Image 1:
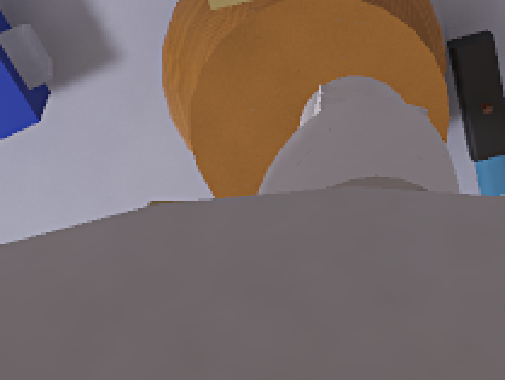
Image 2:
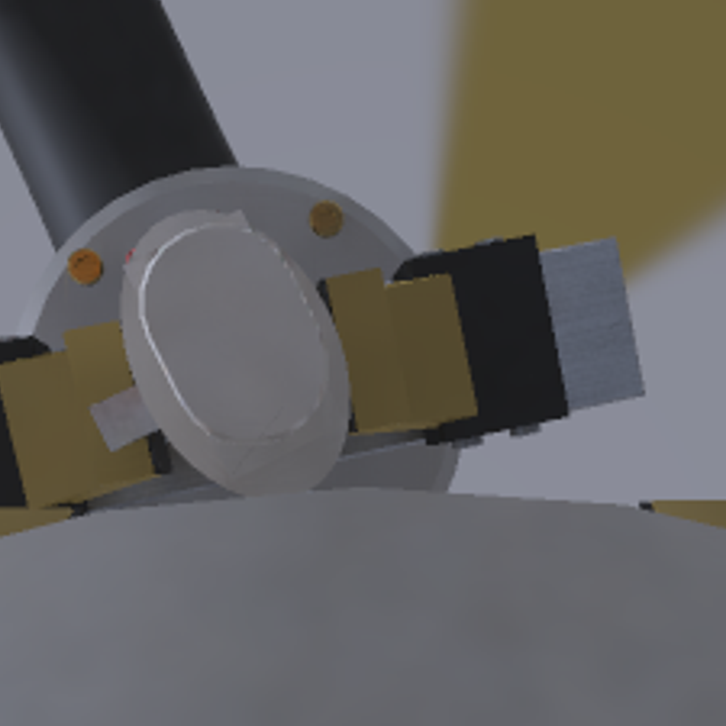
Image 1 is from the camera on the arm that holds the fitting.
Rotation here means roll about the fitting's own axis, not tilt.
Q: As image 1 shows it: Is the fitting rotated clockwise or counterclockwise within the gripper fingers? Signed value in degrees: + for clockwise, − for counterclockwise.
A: 14
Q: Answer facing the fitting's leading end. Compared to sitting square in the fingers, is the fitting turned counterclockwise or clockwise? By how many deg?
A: 14 degrees counterclockwise
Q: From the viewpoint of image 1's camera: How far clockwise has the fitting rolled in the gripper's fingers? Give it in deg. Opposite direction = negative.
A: 14
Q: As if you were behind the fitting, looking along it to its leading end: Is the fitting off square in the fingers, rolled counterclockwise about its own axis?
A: no
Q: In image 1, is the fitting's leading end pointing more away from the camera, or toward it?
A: away
